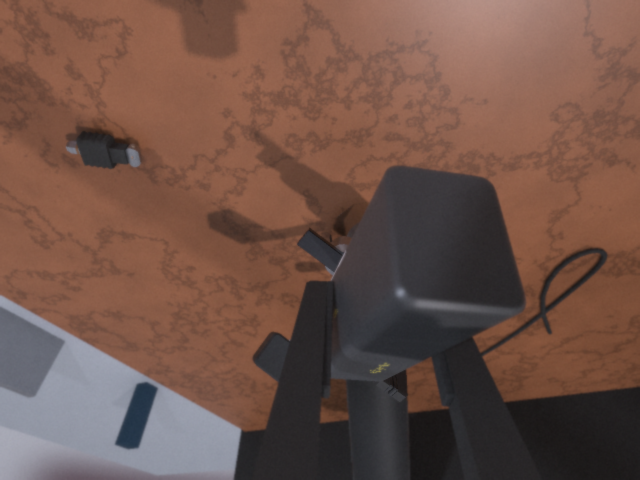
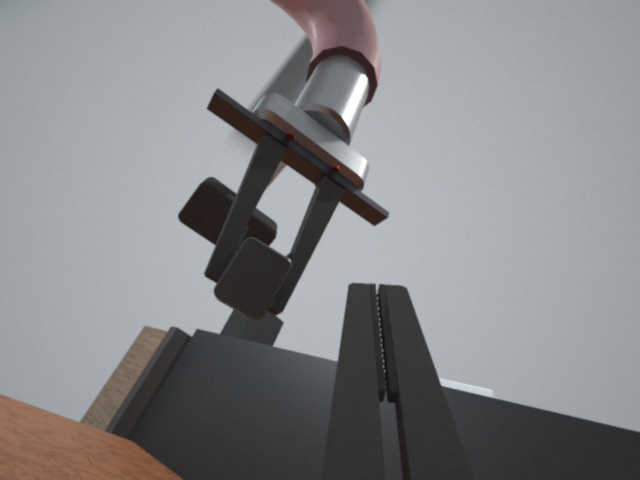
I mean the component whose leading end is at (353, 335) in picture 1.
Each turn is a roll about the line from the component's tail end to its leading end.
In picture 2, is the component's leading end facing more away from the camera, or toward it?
Toward
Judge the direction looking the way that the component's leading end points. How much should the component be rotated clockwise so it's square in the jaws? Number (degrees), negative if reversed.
2
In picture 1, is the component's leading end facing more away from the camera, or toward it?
Away
